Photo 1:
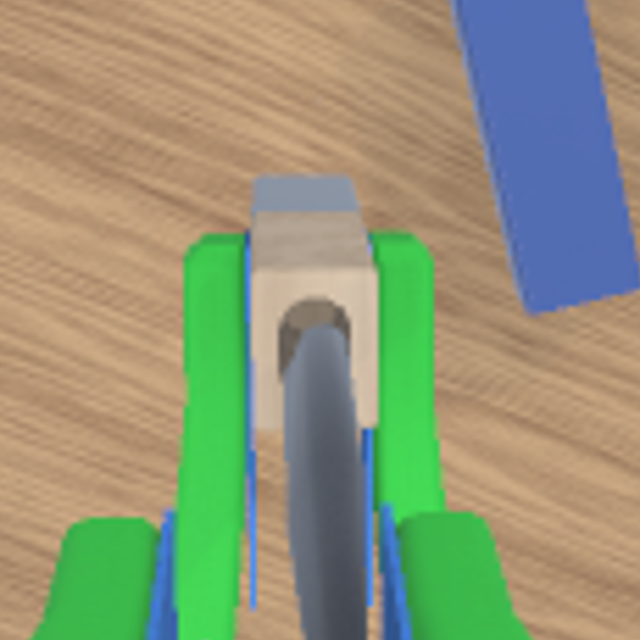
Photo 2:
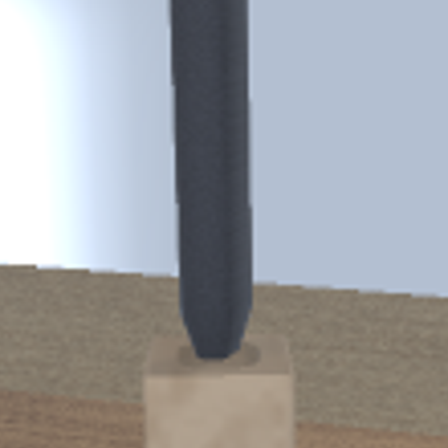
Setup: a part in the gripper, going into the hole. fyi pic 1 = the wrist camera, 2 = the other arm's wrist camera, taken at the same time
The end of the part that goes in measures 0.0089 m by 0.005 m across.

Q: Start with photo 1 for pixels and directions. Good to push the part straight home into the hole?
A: Not yet. Turn the part 22.2° counterclockwise, as seen from its rear end. Then push it straight in.

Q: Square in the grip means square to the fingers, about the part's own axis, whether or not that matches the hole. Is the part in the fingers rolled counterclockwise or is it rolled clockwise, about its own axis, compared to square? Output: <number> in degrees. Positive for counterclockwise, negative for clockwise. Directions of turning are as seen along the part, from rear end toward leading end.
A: -22.2
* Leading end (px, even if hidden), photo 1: (314,355)
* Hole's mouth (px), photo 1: (315,351)
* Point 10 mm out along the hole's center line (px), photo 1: (317,374)
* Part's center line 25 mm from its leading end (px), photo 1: (320,427)
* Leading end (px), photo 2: (218,352)
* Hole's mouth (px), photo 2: (218,354)
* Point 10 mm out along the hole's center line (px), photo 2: (216,242)
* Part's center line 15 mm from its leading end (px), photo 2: (213,182)
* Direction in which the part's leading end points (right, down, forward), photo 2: [0.02, 0.94, 0.33]
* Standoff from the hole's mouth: 0.2 mm
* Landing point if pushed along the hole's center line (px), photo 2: (218,355)
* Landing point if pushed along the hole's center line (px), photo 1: (314,354)

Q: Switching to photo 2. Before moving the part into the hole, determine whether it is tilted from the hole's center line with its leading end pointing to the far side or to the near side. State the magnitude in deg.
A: 1.9° to the far side

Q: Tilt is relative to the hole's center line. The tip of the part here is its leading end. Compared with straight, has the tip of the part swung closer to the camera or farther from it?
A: farther
